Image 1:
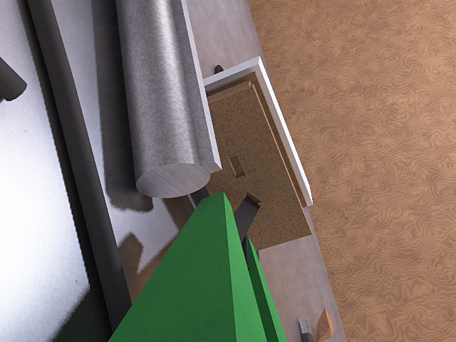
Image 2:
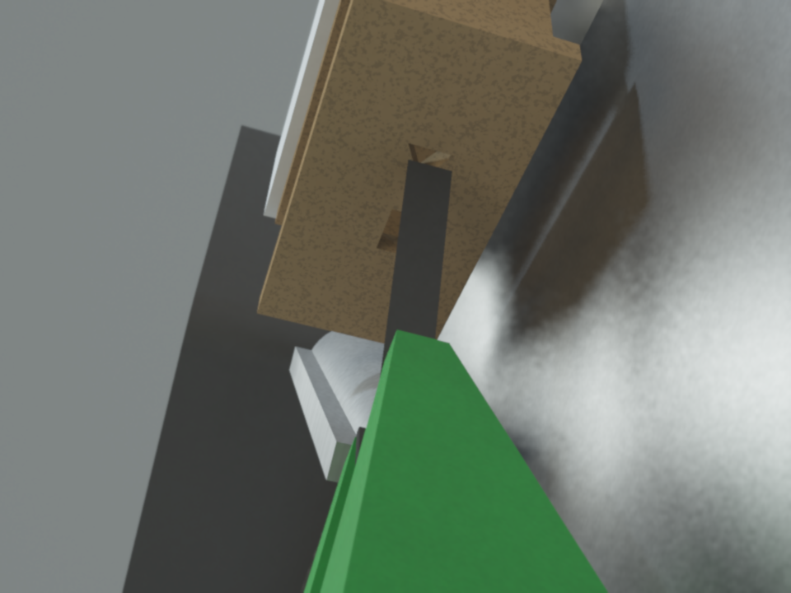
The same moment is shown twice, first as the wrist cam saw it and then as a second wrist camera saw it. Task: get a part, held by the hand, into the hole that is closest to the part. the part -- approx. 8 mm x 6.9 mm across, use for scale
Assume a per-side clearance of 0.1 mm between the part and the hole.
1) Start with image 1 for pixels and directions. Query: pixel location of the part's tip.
(250, 204)

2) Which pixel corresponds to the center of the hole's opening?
(251, 200)

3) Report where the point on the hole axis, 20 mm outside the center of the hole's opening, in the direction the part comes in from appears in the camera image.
(249, 222)

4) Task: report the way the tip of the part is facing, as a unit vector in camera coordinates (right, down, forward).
[0.20, -0.18, 0.96]

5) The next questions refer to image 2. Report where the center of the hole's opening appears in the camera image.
(426, 159)

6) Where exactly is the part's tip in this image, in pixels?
(426, 172)

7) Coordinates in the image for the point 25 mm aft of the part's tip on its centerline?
(411, 297)

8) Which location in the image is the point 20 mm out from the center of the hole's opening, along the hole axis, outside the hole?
(423, 236)

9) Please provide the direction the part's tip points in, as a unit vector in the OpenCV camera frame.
[0.11, -0.86, 0.49]

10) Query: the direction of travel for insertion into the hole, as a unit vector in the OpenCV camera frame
[0.05, -0.71, 0.70]

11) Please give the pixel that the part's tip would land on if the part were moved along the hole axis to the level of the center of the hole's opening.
(426, 159)

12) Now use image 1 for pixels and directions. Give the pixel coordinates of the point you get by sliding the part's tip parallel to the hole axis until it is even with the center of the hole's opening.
(250, 200)

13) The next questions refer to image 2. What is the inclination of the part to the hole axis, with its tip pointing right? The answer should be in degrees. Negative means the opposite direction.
4

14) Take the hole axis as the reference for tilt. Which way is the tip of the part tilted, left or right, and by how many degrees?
Right, 4 degrees

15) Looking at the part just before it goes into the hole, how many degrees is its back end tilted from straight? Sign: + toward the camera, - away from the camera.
-15°

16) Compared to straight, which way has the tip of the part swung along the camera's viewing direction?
Toward the camera

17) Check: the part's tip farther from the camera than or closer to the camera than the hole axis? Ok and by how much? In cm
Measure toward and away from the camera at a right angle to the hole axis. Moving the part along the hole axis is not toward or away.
0.00 cm
